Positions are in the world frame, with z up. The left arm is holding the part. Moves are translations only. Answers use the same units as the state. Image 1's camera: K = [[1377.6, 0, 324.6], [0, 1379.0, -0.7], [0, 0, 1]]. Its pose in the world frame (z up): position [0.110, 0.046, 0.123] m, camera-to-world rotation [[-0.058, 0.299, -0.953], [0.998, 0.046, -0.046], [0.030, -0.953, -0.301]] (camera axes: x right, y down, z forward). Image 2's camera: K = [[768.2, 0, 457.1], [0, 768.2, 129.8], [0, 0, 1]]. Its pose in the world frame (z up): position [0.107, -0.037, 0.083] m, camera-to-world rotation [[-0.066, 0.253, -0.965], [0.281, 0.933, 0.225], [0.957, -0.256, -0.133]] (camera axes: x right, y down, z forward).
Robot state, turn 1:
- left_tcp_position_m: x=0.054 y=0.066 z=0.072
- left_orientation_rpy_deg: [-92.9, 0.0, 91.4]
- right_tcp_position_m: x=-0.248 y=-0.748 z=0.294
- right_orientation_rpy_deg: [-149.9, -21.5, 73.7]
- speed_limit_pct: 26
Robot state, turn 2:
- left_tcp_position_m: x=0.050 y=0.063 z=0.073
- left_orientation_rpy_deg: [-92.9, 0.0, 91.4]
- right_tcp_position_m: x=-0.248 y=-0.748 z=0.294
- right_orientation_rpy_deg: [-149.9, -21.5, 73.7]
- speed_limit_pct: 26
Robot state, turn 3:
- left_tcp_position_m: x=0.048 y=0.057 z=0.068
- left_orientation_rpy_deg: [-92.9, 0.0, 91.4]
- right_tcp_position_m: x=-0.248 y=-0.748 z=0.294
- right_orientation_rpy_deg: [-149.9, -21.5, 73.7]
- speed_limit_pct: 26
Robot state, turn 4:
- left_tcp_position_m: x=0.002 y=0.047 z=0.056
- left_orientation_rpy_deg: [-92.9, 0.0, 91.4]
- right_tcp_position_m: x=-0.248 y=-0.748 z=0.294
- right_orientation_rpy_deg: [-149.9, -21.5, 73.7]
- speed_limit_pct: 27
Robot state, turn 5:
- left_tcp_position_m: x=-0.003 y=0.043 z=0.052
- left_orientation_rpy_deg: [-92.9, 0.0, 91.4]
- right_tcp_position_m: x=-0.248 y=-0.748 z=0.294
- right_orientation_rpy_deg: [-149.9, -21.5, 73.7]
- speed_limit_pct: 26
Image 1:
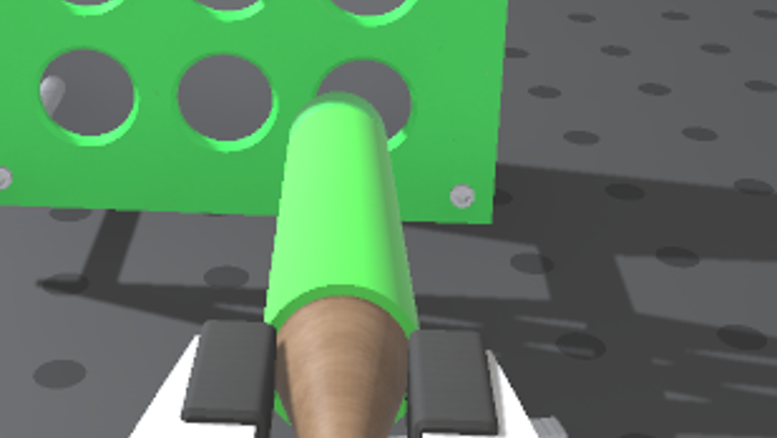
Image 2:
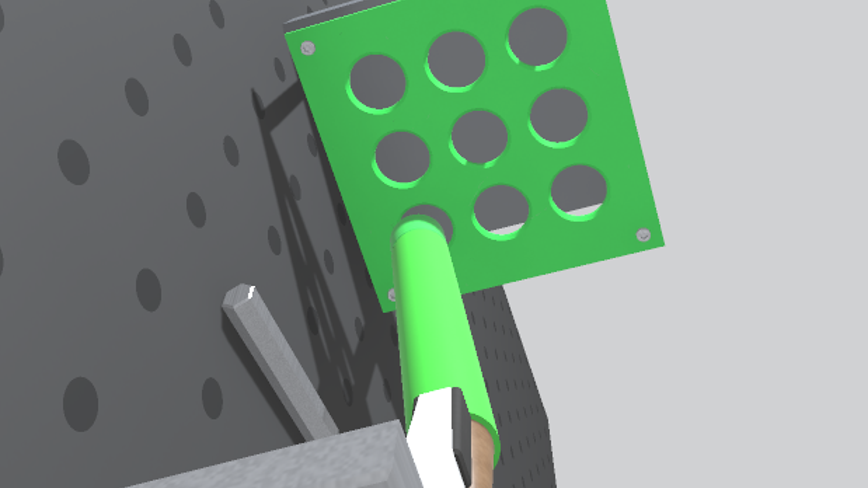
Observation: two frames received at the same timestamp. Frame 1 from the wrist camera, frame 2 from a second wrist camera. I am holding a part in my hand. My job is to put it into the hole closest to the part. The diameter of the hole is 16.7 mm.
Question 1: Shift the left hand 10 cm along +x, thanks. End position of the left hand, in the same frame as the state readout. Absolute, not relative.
x=0.097 y=0.043 z=0.052
